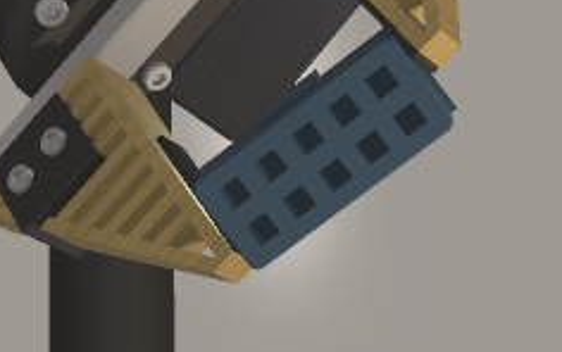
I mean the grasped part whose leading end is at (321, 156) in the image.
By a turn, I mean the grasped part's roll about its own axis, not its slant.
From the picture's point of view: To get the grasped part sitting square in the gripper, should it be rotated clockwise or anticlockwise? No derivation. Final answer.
anticlockwise
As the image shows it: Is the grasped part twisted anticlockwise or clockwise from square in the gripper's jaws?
clockwise
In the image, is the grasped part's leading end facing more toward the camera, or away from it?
toward
